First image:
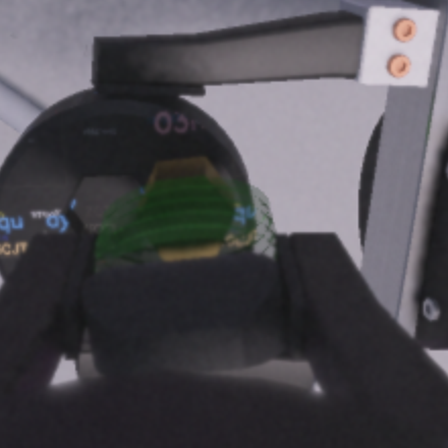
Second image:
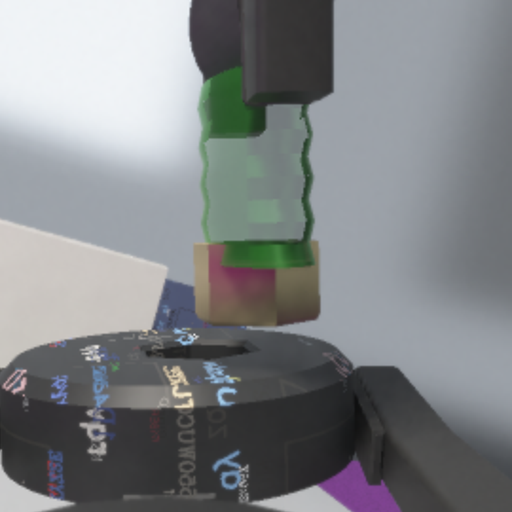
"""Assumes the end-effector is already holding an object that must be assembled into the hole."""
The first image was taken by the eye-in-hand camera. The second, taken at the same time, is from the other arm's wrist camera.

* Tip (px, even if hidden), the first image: (186, 196)
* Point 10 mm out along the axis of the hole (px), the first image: (106, 236)
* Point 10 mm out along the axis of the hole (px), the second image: (196, 290)
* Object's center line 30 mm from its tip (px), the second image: (251, 118)
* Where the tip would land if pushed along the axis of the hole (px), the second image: (257, 363)
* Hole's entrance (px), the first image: (111, 216)

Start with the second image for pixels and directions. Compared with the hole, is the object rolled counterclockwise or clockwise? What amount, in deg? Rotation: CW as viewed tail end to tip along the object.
Counterclockwise, 5°

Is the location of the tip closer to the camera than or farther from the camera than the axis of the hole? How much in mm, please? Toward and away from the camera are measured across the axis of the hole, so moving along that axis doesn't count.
Closer, 14.9 mm
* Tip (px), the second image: (256, 319)
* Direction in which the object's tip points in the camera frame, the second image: [0.03, 1.00, 0.06]
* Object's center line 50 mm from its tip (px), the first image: (183, 324)
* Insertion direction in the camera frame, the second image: [0.03, 1.00, 0.06]

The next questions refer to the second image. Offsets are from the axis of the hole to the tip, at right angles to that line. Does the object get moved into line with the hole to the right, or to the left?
left

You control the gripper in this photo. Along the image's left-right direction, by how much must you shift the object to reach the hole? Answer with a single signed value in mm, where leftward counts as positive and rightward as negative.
+9.4 mm
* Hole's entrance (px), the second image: (198, 348)
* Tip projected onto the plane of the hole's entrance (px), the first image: (186, 184)
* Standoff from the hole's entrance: 6.8 mm
